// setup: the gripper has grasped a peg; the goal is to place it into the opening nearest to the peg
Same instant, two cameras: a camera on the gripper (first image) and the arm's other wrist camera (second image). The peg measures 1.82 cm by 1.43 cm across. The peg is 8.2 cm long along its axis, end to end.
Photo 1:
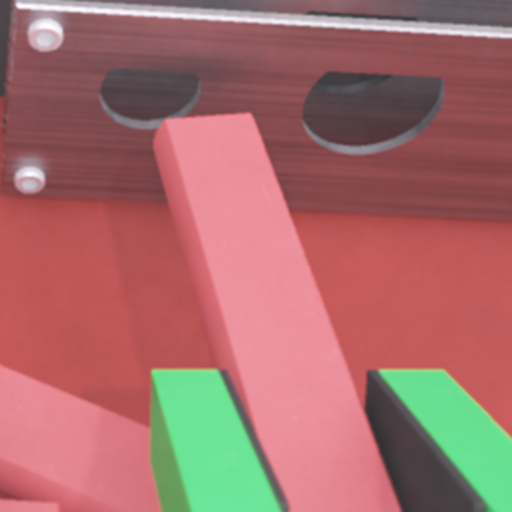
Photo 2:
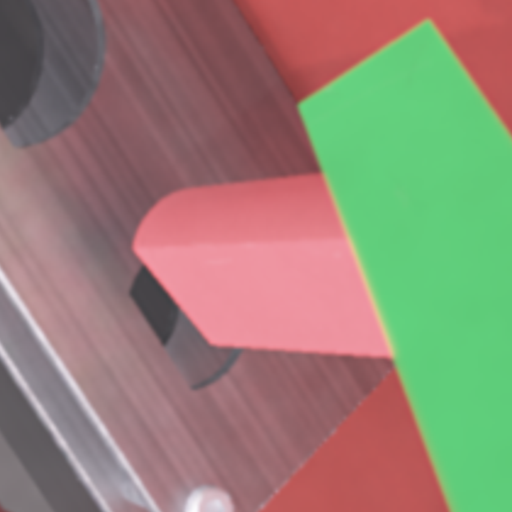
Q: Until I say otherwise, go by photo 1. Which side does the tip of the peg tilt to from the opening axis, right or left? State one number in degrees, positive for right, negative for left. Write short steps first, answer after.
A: Tip at (204, 138)
50 mm back along its center line: (282, 378)
If it were straight, that would be at (245, 380)
The difference has a component of 37.8 px right
At about 7.11 px/mm, that's 37.8 / 7.11 = 5.3 mm
Its rear end leans asin(5.3 / 50) = 6° that way, so its tip points left
Answer: -6

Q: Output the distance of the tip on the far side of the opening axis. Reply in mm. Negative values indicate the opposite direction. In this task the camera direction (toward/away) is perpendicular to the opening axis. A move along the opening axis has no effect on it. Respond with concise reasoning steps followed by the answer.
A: Photo 1: tip at (204, 138), opening at (149, 92)
Photo 2: tip at (200, 265), opening at (189, 314)
Let g be the gap along the axis, d the offset away from photo 1's camera, and s the offset to the right in photo 1
s ≈ 8.4 mm
In photo 1 it looks 9.3 mm out along the axis: 0.66 g + 0.75 d - 0.02 s = 9.3
In photo 2 it looks -5.8 mm across the axis (down is positive): -0.9 d - 0.43 s = -5.8
Solving: g = 11.6 mm, d = 2.4 mm
Answer: 2.4

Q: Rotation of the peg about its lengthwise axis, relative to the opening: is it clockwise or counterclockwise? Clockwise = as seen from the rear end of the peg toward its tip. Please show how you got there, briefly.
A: Across its tip, its midline runs from (153, 142) to (254, 134)
Matched to the opening, that would run from (154, 139) to (253, 137)
So it's rolled about 4° counterclockwise
Answer: Counterclockwise

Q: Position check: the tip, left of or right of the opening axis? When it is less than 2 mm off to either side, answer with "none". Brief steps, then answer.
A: Tip at (204, 138), opening at (149, 92)
Gap along the axis ≈ 11.5 mm
Pushed straight in, it lands at (197, 94)
Its miss has a component of 46.3 px right
Scale that way ≈ 5.5 px/mm
Offset = 46.3 / 5.5 = 8.4 mm
Answer: Right

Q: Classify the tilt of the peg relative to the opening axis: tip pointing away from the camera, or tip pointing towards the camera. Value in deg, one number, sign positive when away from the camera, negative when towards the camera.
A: -1

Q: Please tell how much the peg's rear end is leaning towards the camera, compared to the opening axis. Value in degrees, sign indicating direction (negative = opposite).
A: -1

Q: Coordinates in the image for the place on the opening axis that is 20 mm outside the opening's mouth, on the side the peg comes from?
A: (159, 169)

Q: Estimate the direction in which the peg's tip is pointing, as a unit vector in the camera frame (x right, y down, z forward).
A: [-0.11, -0.71, 0.69]

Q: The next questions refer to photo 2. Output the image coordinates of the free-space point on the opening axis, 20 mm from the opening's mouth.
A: (278, 332)

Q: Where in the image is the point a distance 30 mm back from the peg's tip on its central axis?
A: (334, 262)

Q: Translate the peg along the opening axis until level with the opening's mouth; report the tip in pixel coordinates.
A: (153, 258)

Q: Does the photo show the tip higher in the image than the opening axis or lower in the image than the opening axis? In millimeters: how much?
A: Higher, 6.0 mm

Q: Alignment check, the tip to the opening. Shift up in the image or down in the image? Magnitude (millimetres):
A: Down, 6.0 mm

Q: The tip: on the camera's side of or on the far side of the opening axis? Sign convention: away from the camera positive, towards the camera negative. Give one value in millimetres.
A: -6.4

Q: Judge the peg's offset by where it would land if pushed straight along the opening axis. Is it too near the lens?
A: Yes
